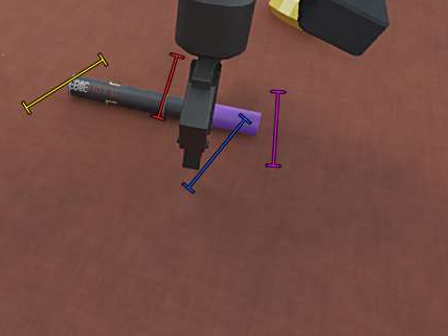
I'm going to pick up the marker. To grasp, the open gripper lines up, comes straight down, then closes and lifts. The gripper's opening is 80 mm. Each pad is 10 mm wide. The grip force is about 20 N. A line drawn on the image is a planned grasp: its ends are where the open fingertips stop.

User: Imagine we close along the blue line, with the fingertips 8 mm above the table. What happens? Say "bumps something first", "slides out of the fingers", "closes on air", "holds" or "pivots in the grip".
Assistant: bumps something first
